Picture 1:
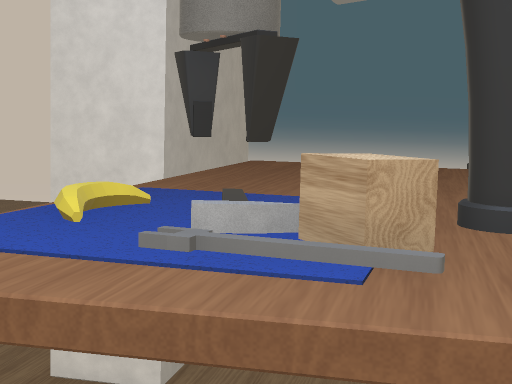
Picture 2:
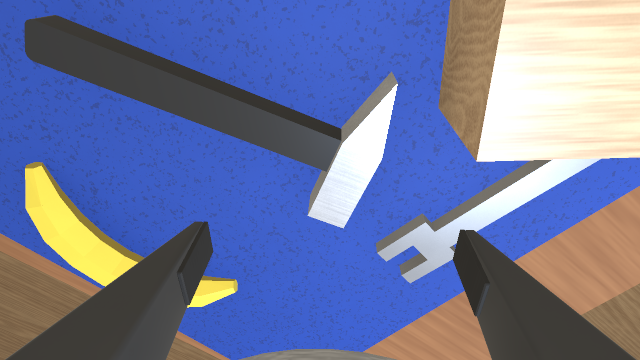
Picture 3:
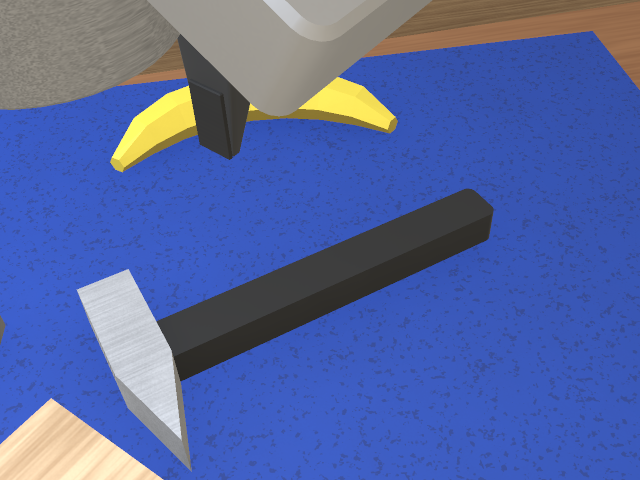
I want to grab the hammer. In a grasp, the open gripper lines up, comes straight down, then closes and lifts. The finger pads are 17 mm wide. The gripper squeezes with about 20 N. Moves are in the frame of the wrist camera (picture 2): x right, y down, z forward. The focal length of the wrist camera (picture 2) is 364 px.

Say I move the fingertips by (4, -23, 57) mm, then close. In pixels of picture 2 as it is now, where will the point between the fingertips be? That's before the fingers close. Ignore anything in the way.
(336, 185)

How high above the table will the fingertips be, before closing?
13 mm

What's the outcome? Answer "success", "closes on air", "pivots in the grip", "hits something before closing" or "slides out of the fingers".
success

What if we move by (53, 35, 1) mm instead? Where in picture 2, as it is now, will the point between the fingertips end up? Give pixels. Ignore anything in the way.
(452, 319)

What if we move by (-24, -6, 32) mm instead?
(284, 219)

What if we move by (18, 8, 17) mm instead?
(367, 250)

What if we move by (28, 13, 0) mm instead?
(395, 269)

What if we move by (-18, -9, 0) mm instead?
(291, 219)

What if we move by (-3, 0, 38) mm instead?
(324, 228)

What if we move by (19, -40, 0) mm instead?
(376, 149)

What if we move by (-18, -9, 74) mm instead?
(300, 206)
